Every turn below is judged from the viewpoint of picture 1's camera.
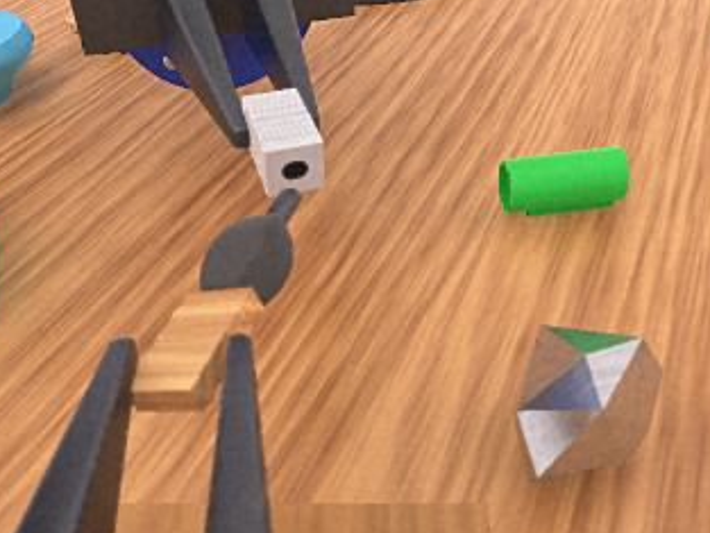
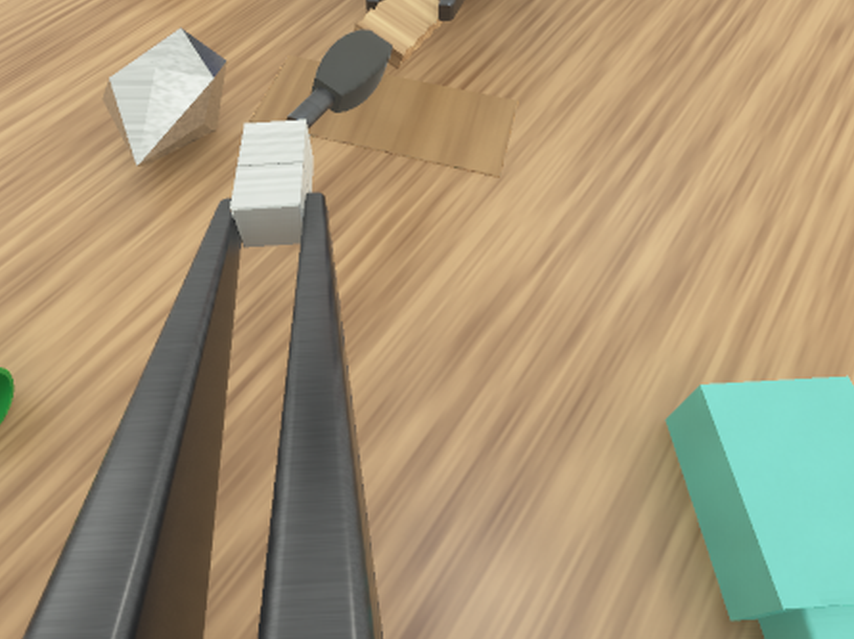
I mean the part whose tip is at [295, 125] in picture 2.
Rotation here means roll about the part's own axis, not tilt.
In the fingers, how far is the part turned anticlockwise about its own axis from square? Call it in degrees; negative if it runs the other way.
21
